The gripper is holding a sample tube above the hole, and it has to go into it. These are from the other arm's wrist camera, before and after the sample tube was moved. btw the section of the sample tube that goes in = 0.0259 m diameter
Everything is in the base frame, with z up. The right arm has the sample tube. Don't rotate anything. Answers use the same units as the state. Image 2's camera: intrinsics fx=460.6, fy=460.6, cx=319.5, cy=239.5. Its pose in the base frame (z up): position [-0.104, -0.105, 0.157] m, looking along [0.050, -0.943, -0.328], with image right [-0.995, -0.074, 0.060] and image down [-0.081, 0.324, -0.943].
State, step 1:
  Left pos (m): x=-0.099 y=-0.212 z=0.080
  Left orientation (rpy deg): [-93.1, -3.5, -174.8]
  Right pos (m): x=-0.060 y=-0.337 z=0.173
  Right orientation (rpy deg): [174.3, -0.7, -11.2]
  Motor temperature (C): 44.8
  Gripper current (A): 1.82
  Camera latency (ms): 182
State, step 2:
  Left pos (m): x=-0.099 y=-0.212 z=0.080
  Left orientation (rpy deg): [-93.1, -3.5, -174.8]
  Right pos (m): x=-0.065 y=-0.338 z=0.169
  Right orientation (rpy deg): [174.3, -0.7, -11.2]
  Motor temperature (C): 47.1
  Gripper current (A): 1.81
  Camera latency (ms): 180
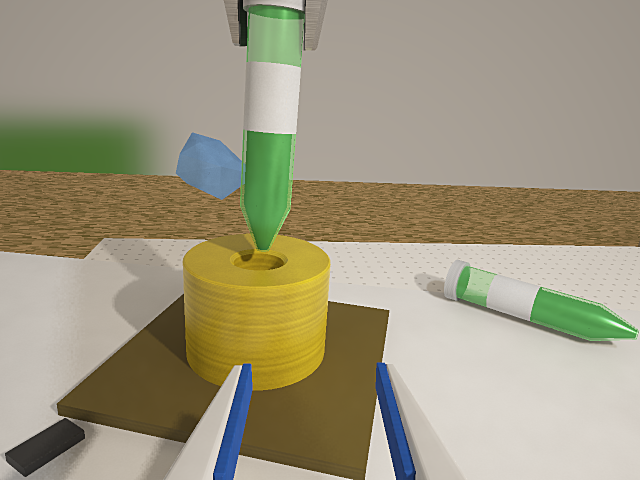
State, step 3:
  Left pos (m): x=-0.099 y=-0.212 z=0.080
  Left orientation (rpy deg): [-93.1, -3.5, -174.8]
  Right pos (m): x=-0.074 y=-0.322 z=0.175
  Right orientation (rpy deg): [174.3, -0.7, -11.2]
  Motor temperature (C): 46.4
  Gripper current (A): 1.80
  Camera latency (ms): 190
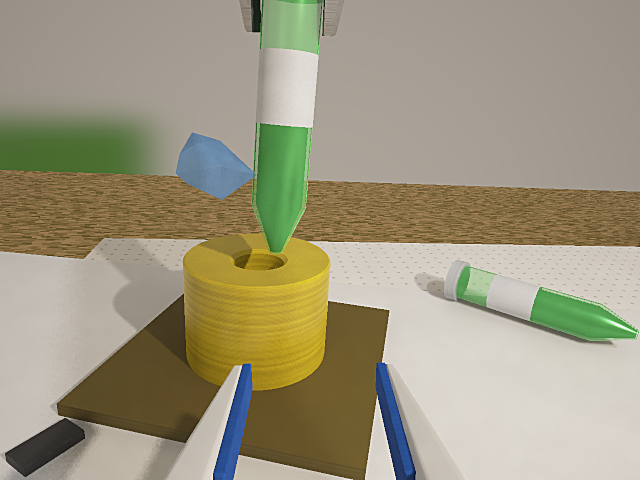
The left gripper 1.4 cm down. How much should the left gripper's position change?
x=0.000 y=0.000 z=-0.014
